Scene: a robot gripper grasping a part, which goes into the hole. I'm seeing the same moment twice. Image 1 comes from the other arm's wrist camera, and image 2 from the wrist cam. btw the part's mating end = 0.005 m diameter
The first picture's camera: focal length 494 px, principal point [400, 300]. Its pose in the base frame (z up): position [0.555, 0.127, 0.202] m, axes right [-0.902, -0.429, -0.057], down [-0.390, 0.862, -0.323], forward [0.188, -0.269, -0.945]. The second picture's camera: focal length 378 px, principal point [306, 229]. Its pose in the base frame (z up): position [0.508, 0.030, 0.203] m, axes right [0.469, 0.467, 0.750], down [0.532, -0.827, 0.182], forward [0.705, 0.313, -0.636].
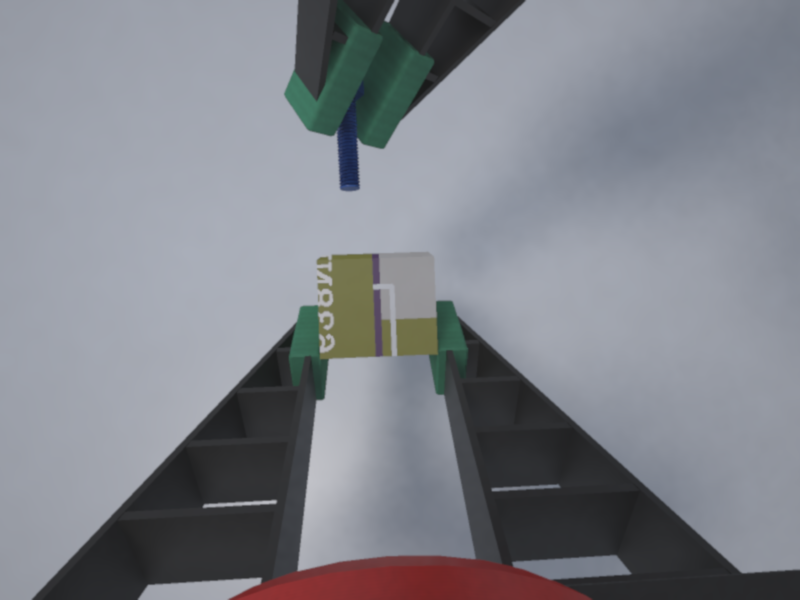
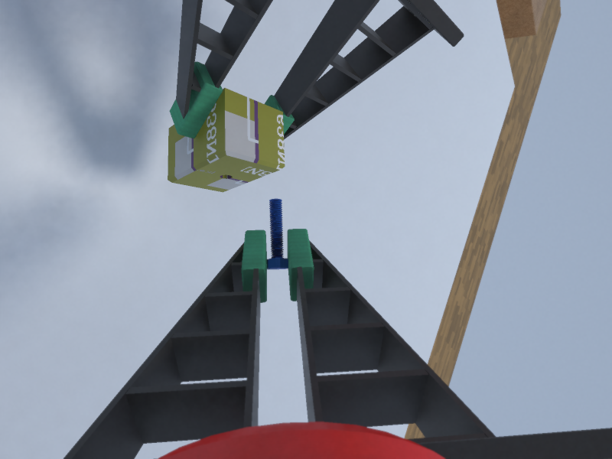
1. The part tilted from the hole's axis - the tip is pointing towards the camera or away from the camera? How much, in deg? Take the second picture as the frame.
towards, 2°
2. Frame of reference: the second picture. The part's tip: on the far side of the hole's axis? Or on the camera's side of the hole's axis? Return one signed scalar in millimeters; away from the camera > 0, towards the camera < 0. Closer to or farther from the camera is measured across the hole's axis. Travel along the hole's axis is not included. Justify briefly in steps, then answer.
The second picture: tip at [275, 200], hole at [226, 176]
The first picture: tip at [350, 189], hole at [372, 260]
Let g be the gap along the axis, d the offset away from the second picture's camera, and s the offset to the right in the second picture
s ≈ 19.3 mm
In the second picture it looks 8.3 mm out along the axis: 0.95 g + 0.31 d - 0.02 s = 8.3
In the first picture it looks -4.6 mm across the axis (right is positive): -0.6 d - 0.8 s = -4.6
Solving: g = 15.0 mm, d = -18.1 mm
Final answer: -18.1
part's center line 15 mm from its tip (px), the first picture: [346, 125]
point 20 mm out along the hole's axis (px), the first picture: [369, 191]
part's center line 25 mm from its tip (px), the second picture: [277, 266]
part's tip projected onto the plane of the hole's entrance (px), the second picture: [274, 162]
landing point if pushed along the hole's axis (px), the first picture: [352, 251]
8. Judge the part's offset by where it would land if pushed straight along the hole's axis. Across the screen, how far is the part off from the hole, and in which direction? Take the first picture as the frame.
5.1 mm to the left
